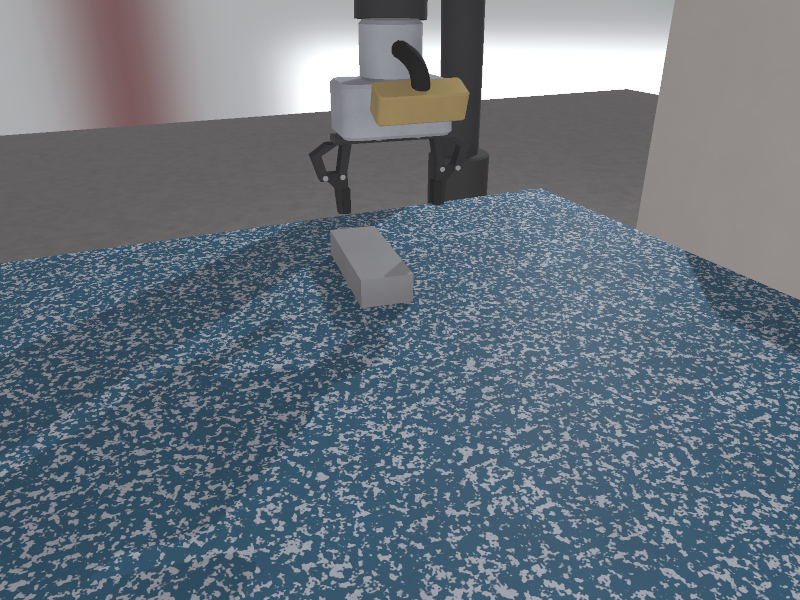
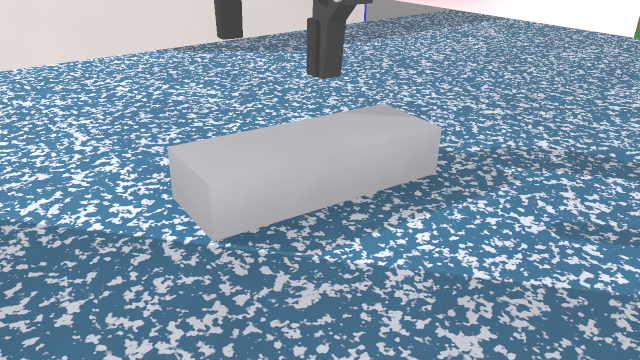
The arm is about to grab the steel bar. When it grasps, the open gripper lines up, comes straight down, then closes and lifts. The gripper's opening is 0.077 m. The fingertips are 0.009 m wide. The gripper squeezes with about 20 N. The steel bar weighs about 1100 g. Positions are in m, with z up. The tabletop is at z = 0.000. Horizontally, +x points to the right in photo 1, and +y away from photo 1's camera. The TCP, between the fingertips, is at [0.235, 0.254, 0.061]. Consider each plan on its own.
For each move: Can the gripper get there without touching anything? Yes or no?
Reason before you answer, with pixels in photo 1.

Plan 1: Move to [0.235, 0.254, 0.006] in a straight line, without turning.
Path of the gripper's tip: [391, 207] to [391, 263]
Height above the table: 0.061 m to 0.006 m
After 0.036 m, a finger hits the steel bar at [345, 251].
Answer: No

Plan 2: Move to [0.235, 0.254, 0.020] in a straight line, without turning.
Path of the gripper's tip: [391, 207] to [391, 249]
Height above the table: 0.061 m to 0.020 m
After 0.036 m, a finger hits the steel bar at [345, 251].
Answer: No

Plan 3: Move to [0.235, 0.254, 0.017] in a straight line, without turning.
Path of the gripper's tip: [391, 207] to [391, 252]
Height above the table: 0.061 m to 0.017 m
After 0.037 m, a finger hits the steel bar at [345, 252].
Answer: No
